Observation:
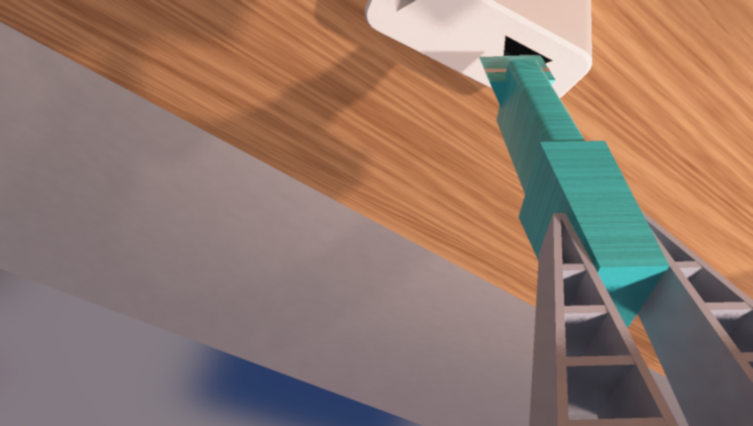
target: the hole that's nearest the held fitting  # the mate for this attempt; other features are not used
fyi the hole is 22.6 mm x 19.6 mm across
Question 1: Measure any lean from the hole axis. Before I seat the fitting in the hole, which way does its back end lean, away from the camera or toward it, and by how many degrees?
Toward the camera, by 12 degrees.
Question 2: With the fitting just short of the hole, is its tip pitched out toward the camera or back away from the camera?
Back away from the camera
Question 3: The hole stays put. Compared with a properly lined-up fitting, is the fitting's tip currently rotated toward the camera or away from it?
The tip is rotated 12° away from the camera.
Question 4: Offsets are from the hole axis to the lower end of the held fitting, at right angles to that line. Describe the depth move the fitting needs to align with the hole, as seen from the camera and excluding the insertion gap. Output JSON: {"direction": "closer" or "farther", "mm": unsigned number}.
{"direction": "farther", "mm": 13.3}
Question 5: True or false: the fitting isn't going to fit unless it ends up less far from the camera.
False
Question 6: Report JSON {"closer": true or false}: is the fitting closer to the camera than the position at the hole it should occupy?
{"closer": true}
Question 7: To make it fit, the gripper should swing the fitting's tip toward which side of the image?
Right
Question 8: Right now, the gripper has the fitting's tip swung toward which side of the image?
Left
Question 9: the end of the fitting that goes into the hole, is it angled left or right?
left
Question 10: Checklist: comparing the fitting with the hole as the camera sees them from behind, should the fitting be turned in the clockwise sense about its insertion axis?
Yes
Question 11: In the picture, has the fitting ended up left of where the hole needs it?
Yes
